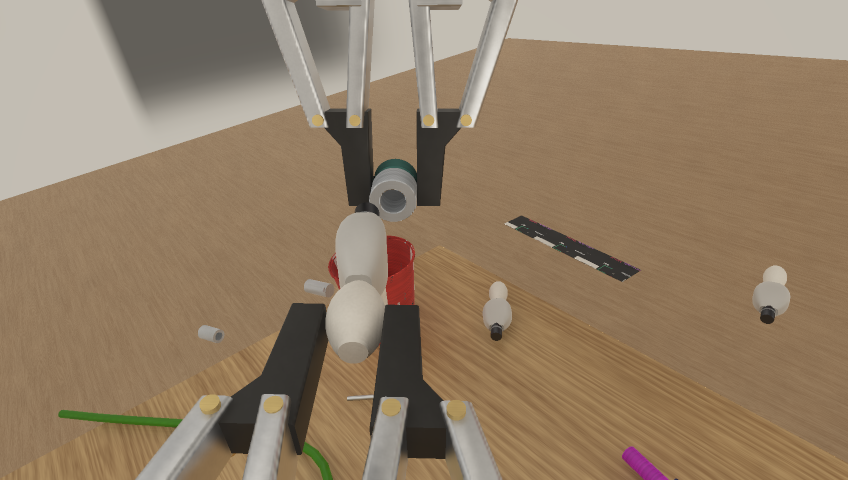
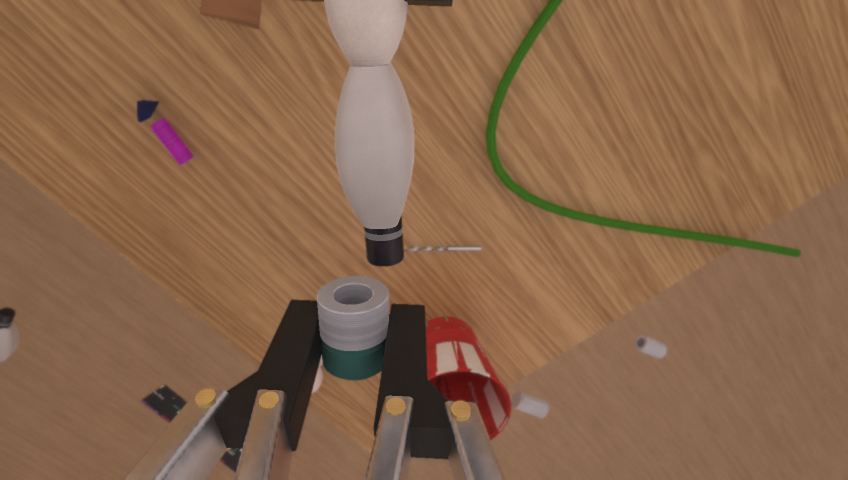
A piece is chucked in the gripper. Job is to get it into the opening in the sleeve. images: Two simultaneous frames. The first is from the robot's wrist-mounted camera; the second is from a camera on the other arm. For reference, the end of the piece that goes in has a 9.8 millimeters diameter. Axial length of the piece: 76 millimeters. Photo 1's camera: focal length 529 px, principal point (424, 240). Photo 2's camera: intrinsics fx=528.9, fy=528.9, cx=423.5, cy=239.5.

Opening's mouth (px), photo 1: (392, 201)
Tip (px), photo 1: (366, 212)
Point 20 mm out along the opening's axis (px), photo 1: (389, 225)
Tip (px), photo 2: (385, 258)
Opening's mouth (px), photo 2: (353, 293)
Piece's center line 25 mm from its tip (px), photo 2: (378, 166)
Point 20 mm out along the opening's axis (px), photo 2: (349, 227)
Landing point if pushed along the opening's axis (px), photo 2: (386, 297)
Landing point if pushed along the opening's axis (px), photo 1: (370, 198)
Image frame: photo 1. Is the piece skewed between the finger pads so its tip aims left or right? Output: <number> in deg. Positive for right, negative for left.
-4
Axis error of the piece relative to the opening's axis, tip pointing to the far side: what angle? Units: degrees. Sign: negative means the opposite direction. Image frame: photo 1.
-1
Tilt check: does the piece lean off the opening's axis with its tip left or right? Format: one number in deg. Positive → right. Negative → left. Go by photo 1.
-4
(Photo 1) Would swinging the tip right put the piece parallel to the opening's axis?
Yes
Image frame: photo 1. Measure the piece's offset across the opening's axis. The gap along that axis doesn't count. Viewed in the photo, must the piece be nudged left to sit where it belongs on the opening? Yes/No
No
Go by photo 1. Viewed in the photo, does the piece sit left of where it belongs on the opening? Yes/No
Yes
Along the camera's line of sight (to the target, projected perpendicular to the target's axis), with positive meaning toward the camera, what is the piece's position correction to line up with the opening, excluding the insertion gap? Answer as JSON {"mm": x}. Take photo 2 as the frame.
{"mm": -3}
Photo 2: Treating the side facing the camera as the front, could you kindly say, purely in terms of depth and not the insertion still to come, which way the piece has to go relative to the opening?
Toward the back
